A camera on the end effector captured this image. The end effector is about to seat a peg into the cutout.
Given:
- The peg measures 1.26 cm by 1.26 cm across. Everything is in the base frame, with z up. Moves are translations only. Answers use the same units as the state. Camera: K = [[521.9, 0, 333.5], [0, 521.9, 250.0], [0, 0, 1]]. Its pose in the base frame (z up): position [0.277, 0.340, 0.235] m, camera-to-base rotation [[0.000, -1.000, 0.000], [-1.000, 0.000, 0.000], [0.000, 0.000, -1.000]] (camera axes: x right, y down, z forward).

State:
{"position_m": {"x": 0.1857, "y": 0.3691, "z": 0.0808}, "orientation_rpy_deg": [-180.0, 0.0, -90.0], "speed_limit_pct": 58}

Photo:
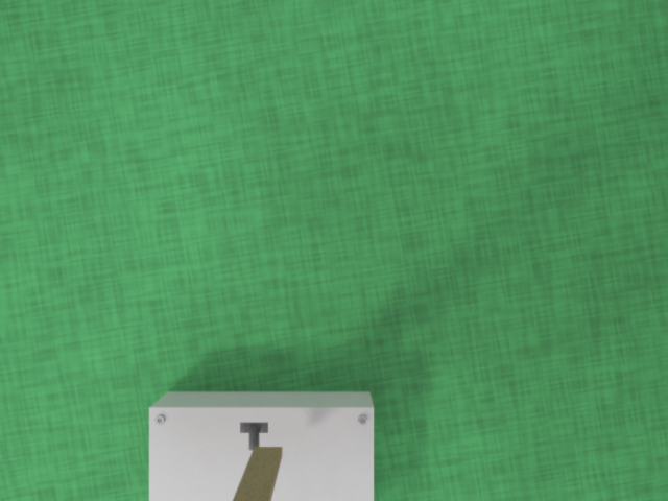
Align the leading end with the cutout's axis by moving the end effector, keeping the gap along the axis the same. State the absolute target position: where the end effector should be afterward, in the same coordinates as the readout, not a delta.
{"x": 0.1901, "y": 0.3782, "z": 0.0808}
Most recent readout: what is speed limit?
58%
